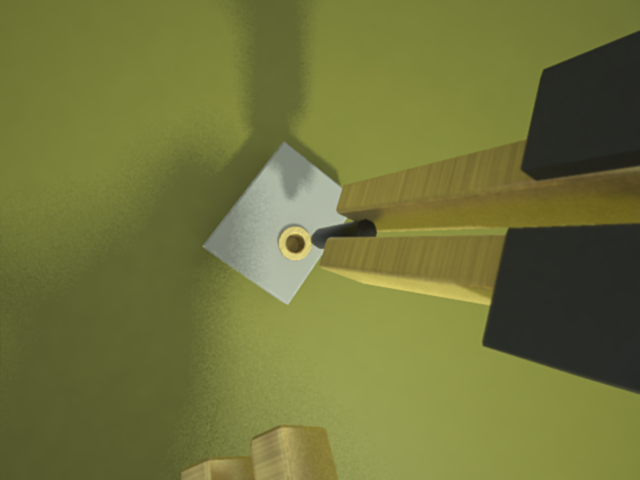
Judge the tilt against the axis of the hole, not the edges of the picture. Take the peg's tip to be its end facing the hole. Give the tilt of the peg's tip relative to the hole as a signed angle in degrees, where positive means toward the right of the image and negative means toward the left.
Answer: -15.1°
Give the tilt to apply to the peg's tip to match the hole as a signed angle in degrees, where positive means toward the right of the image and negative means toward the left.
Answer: +15.1°
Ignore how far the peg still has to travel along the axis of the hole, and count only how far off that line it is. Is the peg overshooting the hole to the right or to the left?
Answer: right
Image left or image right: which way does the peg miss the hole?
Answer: Image right
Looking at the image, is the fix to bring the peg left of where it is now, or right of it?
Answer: The fix is to bring it left.
